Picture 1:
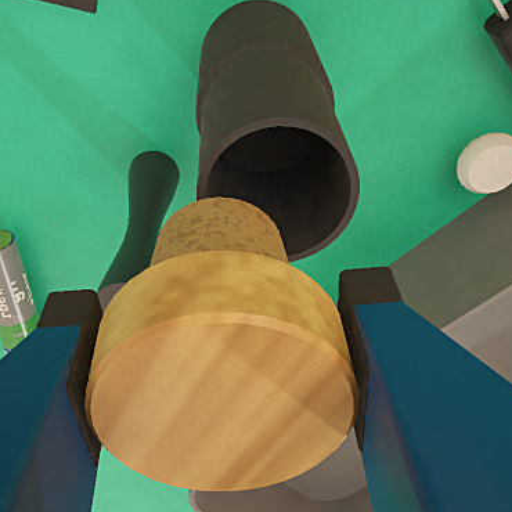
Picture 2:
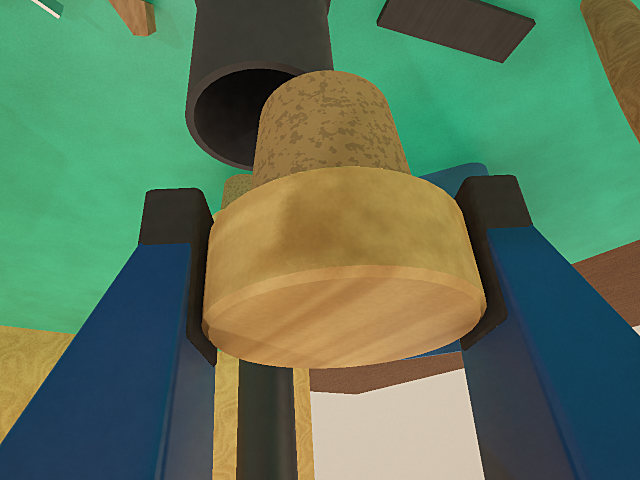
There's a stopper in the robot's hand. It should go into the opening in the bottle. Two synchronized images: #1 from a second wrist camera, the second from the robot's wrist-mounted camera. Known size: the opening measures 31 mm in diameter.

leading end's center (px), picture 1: [219, 252]
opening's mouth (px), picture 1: [277, 196]
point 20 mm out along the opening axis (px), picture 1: [285, 248]
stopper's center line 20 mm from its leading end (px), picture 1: [220, 315]
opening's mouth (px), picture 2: [264, 125]
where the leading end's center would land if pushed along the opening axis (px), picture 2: [322, 97]
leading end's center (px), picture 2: [325, 125]
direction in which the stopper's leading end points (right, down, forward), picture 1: [-0.01, -0.65, 0.76]
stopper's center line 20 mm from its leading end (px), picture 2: [332, 205]
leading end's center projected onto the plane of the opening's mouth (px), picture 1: [219, 232]
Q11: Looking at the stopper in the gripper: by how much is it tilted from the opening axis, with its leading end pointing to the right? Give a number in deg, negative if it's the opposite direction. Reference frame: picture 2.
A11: +1
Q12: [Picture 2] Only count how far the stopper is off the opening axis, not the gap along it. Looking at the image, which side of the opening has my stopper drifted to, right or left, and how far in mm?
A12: Right, 13.2 mm
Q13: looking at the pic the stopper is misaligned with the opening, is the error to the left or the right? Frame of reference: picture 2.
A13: to the right
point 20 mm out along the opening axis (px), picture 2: [264, 197]
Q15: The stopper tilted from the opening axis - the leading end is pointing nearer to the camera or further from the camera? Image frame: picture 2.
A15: further
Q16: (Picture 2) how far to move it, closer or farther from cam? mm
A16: farther, 7.6 mm
